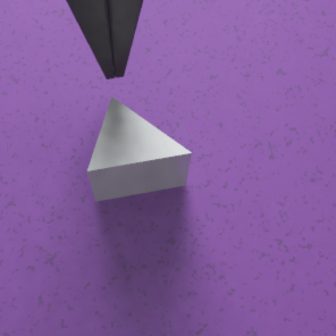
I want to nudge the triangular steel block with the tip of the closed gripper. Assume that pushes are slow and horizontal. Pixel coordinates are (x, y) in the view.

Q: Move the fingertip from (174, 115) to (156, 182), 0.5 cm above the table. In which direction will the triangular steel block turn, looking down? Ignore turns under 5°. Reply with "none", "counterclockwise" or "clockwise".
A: clockwise

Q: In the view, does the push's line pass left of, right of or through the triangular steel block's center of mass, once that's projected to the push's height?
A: Right of it

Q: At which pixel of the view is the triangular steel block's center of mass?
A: (131, 157)

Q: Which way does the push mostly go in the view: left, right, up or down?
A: down
